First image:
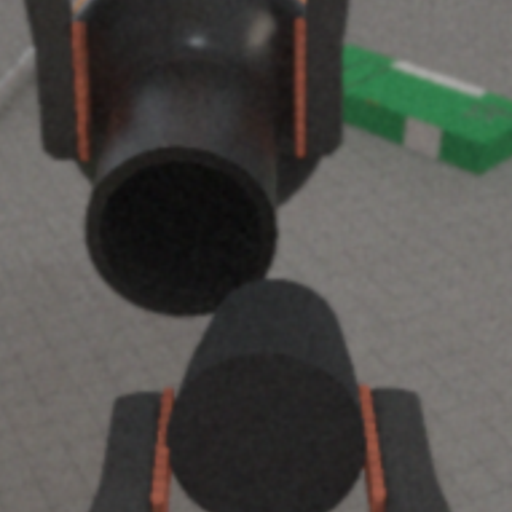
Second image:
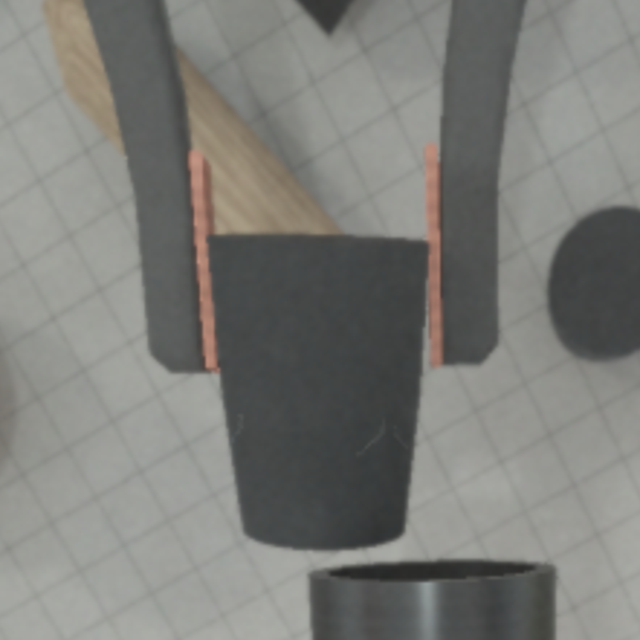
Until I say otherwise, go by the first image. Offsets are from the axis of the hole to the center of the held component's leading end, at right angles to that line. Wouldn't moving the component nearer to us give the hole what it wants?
Yes
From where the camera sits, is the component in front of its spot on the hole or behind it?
behind
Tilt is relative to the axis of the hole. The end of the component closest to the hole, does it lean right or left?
It leans right.
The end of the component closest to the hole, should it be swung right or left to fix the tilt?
It should be swung left.
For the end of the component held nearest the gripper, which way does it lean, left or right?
left
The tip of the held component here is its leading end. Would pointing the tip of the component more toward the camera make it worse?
No
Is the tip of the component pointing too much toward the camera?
No
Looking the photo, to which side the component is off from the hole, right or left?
Right
